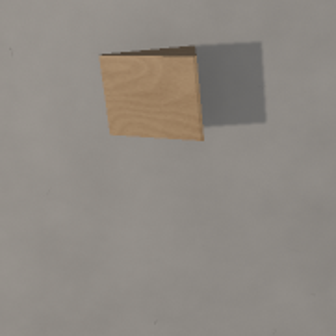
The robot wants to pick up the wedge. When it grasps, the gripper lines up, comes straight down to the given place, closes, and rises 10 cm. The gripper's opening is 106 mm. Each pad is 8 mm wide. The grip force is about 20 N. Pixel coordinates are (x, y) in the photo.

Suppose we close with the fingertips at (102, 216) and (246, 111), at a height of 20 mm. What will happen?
A finger catches its edge, and pushes it aside.
